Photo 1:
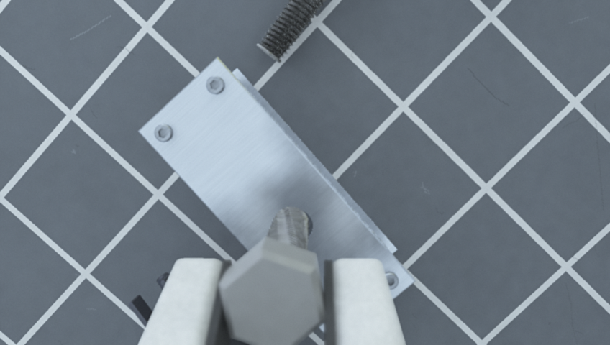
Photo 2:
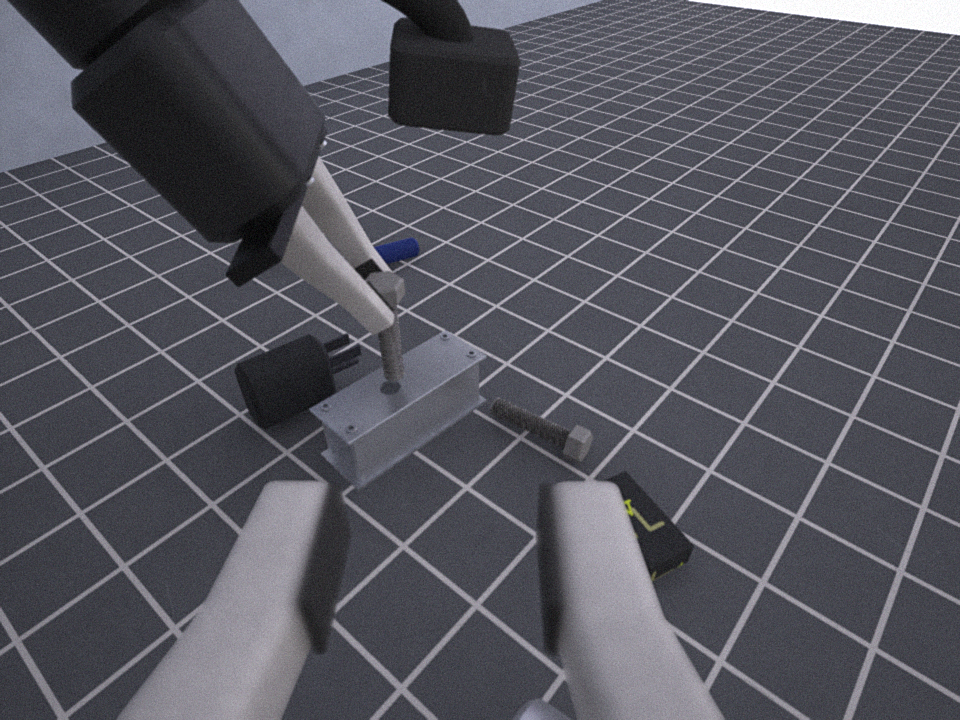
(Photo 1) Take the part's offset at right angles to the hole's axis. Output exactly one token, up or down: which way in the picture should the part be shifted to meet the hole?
down
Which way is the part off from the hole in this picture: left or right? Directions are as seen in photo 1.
left
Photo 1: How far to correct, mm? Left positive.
-0.7 mm
